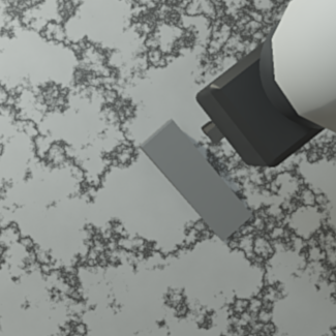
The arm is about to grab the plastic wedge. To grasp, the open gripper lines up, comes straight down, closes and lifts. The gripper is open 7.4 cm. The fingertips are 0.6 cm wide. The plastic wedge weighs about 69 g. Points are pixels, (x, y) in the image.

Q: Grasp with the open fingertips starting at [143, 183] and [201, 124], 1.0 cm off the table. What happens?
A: It's held firmly, and lifts cleanly.
